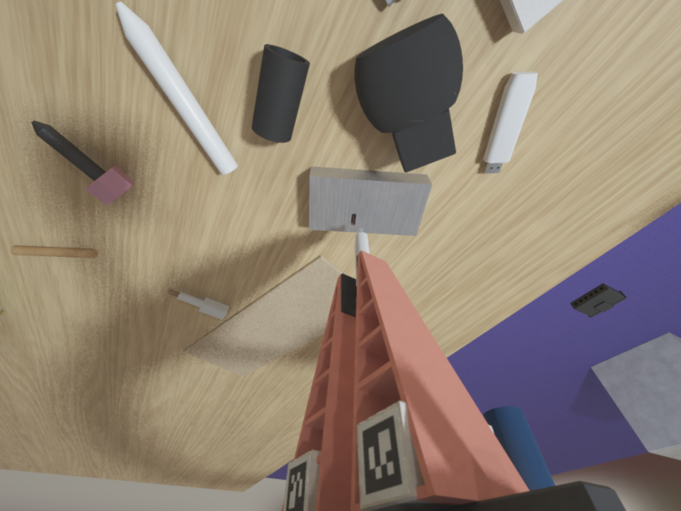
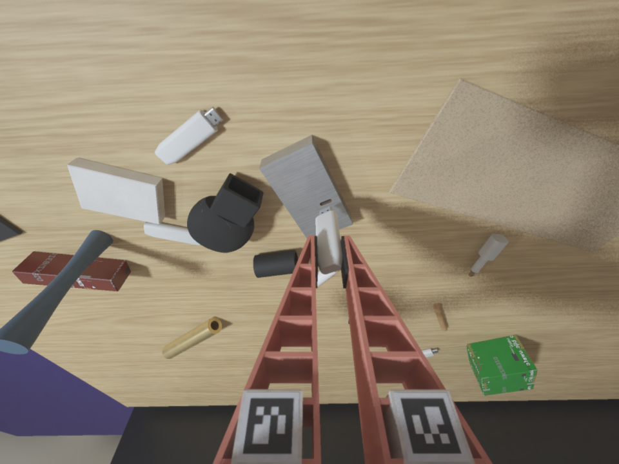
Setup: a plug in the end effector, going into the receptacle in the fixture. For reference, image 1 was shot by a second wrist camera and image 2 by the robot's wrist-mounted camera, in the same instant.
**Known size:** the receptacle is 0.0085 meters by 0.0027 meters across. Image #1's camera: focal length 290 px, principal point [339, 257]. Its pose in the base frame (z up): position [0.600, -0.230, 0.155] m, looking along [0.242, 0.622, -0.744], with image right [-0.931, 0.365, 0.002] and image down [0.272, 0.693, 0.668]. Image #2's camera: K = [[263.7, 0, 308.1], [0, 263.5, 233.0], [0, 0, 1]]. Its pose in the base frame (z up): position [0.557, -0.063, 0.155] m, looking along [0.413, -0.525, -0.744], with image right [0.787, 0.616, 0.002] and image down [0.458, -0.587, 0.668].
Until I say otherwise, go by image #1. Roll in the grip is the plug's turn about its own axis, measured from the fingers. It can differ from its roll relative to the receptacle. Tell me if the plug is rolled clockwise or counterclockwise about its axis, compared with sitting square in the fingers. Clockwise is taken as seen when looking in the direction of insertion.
counterclockwise

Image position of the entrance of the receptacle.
[353, 219]

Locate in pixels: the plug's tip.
[360, 233]

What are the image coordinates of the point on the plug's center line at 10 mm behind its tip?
[361, 244]

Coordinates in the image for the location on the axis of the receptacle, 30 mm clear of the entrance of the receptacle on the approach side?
[355, 252]

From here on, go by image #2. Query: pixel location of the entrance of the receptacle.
[325, 202]

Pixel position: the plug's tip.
[325, 209]

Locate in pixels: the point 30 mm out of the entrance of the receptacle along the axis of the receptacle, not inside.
[328, 232]

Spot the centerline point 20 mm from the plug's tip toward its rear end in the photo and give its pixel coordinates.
[327, 231]

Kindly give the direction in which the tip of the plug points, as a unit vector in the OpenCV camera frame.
[0.00, -0.67, 0.74]

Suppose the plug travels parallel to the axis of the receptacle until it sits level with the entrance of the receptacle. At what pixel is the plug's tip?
[324, 198]

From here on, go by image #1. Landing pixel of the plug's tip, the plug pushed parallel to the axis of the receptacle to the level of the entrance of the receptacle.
[358, 220]
